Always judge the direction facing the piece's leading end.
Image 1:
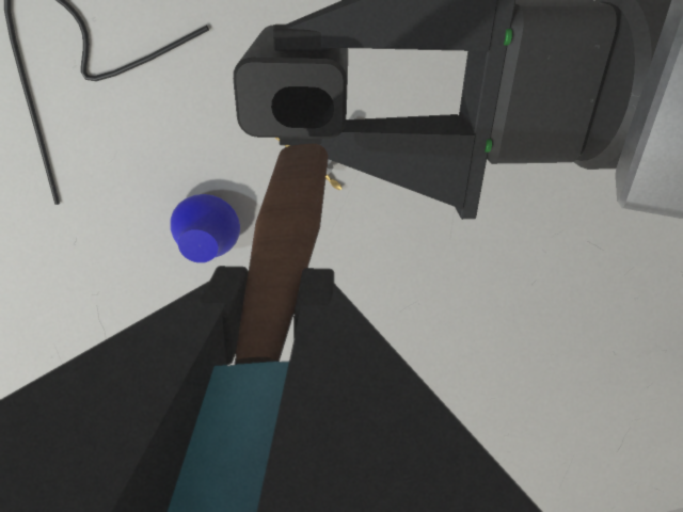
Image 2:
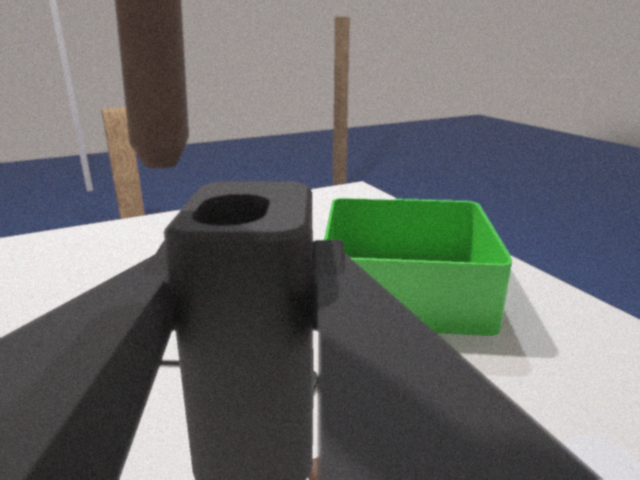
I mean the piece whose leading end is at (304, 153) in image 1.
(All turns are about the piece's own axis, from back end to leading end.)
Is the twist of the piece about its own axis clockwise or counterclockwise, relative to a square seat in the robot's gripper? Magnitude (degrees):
8° clockwise
